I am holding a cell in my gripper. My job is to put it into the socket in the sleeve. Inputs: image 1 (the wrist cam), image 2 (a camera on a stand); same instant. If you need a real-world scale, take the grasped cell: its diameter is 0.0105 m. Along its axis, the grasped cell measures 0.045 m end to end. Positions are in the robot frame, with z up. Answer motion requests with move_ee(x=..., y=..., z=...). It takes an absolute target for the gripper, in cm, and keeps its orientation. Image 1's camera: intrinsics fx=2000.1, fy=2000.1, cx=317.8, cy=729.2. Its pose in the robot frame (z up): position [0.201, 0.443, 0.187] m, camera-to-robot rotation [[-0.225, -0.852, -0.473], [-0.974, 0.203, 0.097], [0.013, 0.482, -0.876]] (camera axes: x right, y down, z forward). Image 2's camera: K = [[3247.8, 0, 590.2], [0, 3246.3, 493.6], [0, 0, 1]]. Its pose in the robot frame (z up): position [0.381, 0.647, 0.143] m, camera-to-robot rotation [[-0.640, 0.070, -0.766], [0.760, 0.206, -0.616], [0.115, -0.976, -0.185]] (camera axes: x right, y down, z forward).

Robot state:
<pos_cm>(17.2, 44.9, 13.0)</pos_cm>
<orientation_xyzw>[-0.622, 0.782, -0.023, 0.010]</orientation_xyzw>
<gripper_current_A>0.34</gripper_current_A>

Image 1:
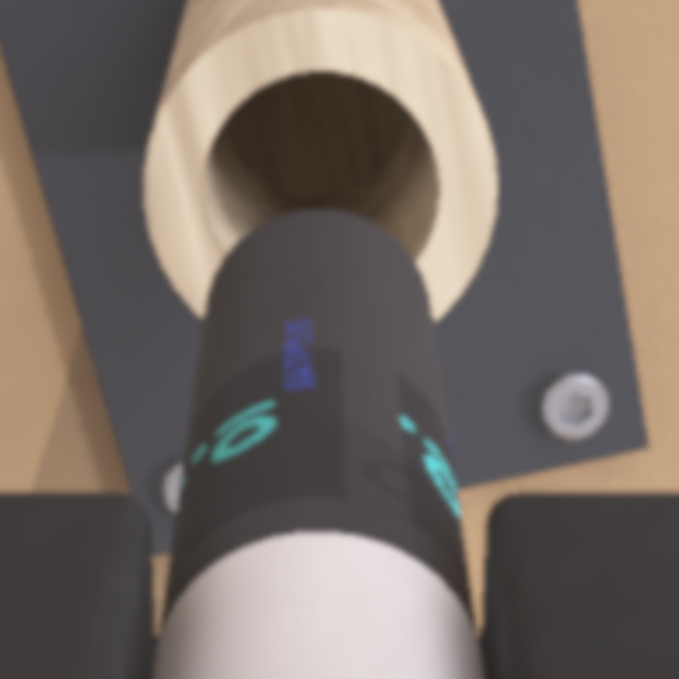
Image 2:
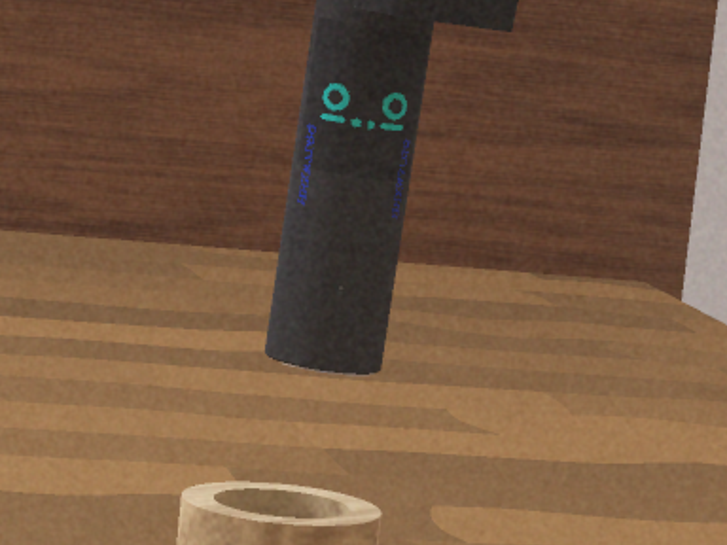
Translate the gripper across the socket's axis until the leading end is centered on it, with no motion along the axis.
move_ee(x=17.4, y=44.8, z=13.0)
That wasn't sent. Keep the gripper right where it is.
move_ee(x=17.2, y=44.9, z=13.0)
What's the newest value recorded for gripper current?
0.34 A
